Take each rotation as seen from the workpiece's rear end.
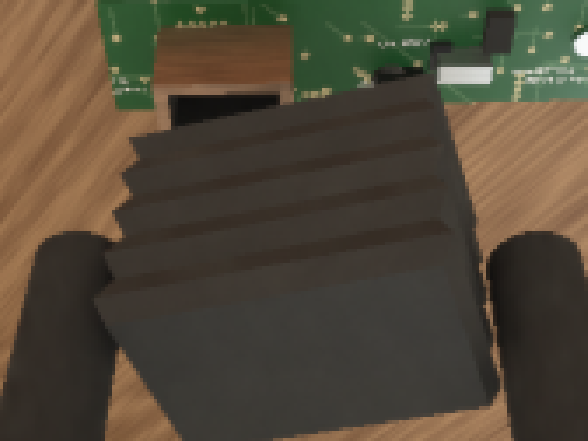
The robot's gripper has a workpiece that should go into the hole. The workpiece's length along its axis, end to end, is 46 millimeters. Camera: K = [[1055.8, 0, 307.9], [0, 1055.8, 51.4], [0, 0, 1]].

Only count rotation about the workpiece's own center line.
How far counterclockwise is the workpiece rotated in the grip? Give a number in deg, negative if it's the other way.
17

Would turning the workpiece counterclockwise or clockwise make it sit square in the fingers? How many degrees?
clockwise, 17 deg
